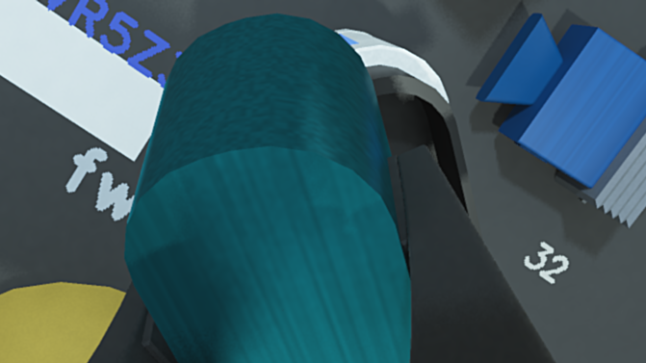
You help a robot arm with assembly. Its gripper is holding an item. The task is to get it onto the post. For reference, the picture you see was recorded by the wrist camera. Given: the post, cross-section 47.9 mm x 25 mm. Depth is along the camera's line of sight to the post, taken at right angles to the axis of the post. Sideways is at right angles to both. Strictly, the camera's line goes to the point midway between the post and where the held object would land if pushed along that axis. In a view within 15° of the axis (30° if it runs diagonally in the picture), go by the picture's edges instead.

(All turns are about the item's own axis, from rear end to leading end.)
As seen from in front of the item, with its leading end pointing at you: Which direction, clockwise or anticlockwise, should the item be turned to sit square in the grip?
Clockwise

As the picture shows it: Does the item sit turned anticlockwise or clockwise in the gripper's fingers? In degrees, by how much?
Clockwise, 11 deg

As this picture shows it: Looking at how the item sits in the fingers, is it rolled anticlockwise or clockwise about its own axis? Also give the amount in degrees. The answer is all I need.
Clockwise, 11 deg

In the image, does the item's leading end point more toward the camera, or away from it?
Away

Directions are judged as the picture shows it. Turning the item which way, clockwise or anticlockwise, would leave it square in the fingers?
Anticlockwise
